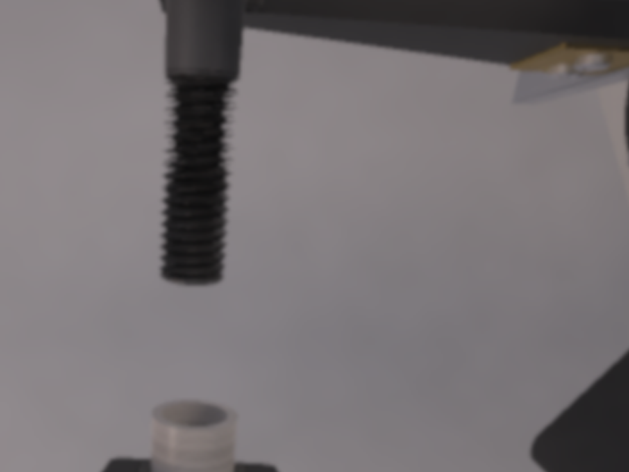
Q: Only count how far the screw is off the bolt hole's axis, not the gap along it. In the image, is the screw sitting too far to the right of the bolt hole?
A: No
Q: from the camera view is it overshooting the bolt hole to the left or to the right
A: to the left
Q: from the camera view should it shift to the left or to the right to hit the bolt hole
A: to the right
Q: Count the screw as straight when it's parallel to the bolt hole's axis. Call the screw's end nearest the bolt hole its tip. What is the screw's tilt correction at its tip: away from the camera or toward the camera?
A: The tip needs 8° toward the camera.
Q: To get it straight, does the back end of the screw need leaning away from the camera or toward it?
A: Away from the camera
